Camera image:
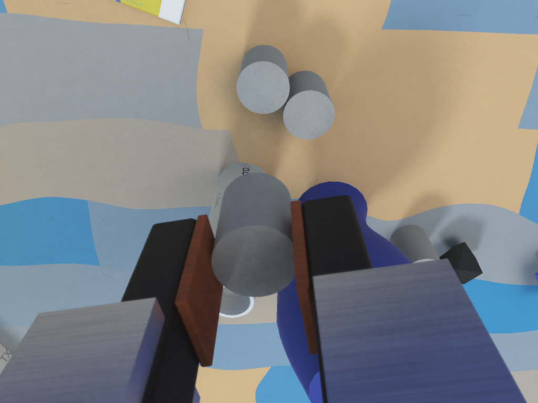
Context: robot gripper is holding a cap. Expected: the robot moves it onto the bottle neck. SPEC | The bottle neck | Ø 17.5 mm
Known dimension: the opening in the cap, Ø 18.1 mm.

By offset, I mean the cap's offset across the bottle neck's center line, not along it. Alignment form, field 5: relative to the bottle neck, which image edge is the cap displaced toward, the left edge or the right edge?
Right edge
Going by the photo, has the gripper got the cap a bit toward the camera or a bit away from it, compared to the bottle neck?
A bit toward the camera, 44.2 mm.
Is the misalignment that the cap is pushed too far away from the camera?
No
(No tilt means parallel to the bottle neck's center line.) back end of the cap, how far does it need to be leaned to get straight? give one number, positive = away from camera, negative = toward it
+4.0°
